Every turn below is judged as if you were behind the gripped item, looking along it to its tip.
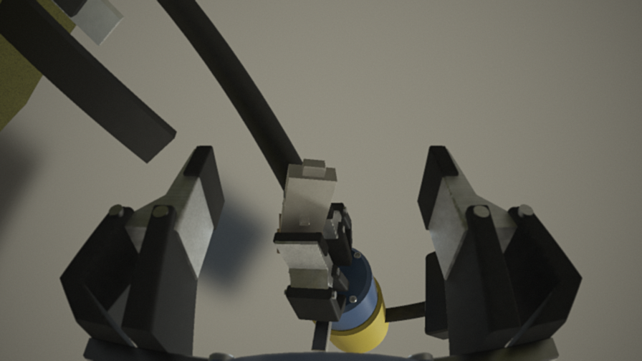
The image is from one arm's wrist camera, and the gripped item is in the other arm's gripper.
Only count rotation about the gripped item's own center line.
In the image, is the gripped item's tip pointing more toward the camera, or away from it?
Toward
